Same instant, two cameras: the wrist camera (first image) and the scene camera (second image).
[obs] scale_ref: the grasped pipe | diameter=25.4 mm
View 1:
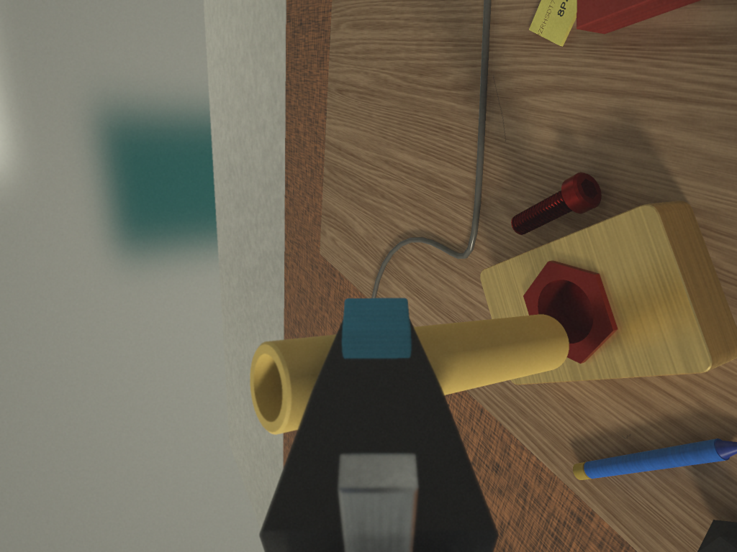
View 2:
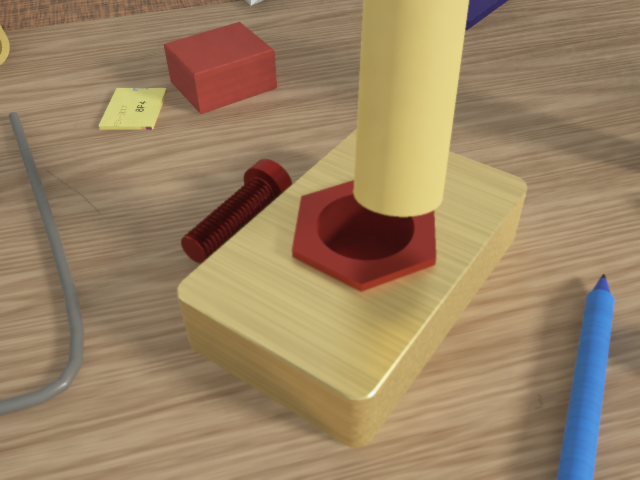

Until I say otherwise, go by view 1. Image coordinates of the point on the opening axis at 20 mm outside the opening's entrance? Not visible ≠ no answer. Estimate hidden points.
(534, 319)

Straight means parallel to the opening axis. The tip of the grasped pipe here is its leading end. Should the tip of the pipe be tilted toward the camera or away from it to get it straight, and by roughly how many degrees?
Toward the camera, 11°

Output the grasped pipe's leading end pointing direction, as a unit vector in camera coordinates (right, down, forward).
[0.80, -0.01, 0.61]

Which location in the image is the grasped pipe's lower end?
(542, 342)

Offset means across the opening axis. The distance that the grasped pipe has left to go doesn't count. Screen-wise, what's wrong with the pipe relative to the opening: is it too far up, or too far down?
It's too far down on the screen.

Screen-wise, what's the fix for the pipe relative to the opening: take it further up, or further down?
Take it further up on the screen.

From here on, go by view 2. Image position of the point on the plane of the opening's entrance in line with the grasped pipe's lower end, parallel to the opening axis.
(393, 240)

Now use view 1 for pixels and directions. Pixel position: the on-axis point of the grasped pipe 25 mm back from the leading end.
(508, 347)

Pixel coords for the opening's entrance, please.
(563, 311)

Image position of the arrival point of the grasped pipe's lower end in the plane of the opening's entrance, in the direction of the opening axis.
(569, 334)

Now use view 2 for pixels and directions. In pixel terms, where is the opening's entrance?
(365, 225)

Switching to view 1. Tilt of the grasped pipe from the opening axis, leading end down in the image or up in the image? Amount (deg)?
4 degrees down

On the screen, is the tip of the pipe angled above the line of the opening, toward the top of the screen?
No

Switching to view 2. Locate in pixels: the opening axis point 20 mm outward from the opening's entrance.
(367, 175)

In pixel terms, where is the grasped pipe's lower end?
(397, 193)

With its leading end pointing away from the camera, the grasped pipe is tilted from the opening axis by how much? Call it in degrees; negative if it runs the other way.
-12

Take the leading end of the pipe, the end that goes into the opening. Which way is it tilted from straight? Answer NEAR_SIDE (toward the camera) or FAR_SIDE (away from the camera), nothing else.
NEAR_SIDE
